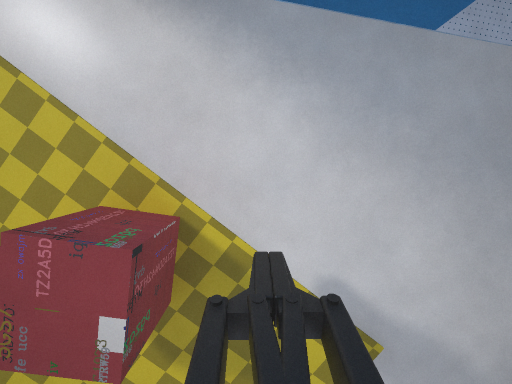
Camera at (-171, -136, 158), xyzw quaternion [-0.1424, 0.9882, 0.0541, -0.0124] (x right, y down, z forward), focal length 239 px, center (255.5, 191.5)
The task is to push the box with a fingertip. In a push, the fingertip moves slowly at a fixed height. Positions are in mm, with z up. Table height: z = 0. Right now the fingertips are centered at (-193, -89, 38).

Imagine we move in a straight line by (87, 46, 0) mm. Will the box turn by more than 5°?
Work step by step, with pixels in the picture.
The push goes from (268, 263) to (85, 300).
In the picture, it goes mostly left.
The center of mass is at (108, 276). Projected to the push's height, it's at (101, 281).
The push's line passes below the center of mass.
Pushing left, below the center of mass, turns it clockwise.
Answer: Yes.

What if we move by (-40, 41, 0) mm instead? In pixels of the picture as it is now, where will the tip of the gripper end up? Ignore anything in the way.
(317, 351)

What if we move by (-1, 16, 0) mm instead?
(261, 292)
